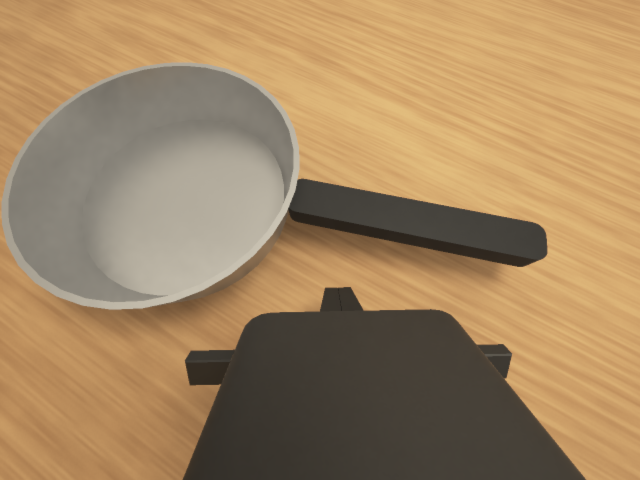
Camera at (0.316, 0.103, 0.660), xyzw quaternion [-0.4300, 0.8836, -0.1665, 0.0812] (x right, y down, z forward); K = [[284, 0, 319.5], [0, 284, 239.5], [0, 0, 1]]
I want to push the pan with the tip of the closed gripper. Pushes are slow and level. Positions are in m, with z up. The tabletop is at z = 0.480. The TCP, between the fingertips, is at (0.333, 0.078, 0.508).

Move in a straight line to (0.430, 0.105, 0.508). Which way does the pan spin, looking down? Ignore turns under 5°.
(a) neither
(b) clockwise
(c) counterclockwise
a

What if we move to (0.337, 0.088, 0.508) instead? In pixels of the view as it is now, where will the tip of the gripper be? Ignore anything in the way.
(317, 299)
